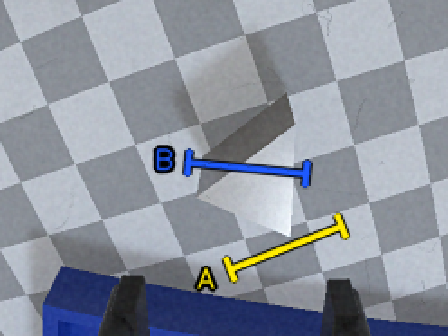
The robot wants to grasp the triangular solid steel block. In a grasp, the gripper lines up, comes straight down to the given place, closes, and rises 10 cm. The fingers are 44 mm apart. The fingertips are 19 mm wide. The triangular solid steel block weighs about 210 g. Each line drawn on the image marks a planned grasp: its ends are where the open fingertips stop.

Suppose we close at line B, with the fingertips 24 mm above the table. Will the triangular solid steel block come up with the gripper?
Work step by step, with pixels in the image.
Open fingertips: (188, 162) and (306, 173)
Way in: clear.
The fingers overlap it by 13 mm from their tips.
Width at the pads: 34 mm
Once gripped, the pads press on it head-on.
Weight: about 210 g
Center of mass: (258, 166), 4 mm horizontally from the middle of where it's gripped
The pads can hold that.
Answer: Yes
